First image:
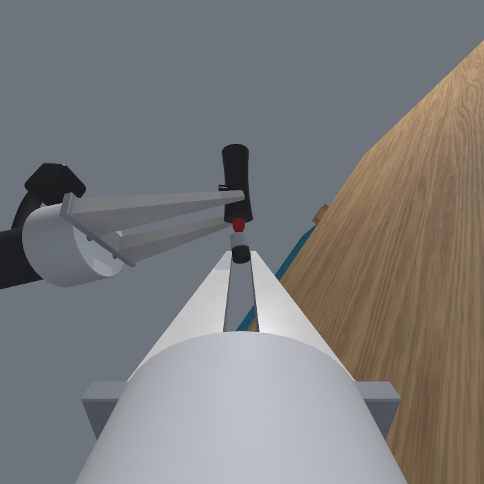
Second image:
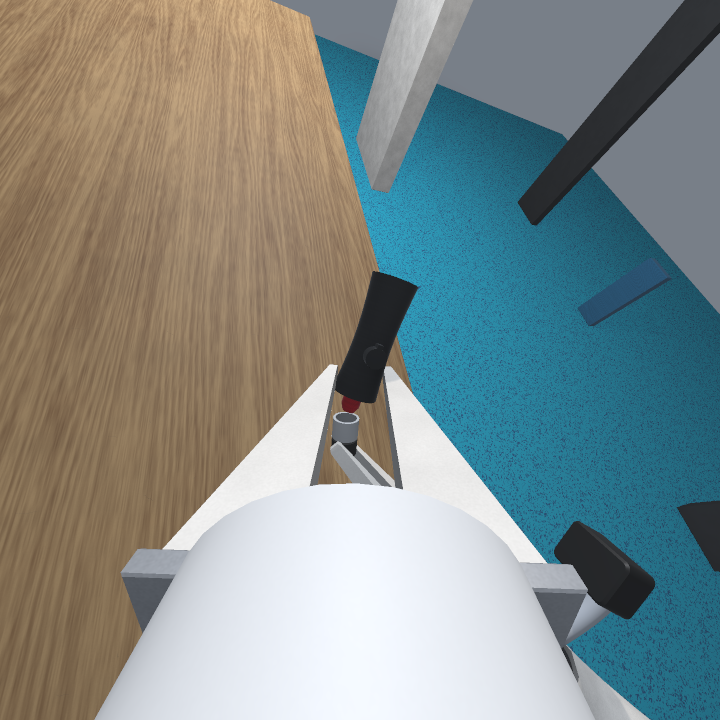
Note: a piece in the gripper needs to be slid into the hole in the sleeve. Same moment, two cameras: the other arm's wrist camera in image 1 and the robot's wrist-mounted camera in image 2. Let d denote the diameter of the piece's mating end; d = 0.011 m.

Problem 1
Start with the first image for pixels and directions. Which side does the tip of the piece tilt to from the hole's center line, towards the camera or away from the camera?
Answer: Away

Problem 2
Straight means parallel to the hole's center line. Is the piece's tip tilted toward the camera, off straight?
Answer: No.

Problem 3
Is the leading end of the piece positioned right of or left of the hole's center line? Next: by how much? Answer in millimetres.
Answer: 1.3 mm right

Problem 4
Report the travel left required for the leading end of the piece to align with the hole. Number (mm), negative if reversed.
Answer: +1.3

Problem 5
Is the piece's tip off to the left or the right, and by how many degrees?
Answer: The left, 6°

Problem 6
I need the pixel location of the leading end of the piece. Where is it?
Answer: [239, 231]

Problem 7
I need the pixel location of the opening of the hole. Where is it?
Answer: [238, 236]

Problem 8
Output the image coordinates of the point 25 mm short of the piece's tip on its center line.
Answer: [237, 205]

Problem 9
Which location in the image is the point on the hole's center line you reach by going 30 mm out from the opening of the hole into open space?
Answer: [234, 208]

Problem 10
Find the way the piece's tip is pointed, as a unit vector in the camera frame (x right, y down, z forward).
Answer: [0.05, 0.98, -0.20]

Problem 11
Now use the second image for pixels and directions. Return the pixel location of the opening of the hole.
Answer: [346, 417]

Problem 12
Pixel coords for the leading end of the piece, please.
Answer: [348, 410]

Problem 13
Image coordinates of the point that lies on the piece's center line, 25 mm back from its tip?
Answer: [362, 371]

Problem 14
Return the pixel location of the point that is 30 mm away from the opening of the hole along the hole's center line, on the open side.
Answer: [350, 369]

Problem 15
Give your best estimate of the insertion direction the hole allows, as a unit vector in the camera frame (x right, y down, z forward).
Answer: [-0.08, 0.96, 0.27]

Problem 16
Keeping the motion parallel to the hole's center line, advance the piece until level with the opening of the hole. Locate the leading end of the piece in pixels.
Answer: [347, 416]

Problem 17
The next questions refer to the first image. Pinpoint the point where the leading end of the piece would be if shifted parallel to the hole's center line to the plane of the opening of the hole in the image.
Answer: [239, 235]

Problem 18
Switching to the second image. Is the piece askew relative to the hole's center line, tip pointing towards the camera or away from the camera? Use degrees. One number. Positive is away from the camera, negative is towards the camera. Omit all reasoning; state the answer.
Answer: -6

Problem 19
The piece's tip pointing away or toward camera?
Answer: toward
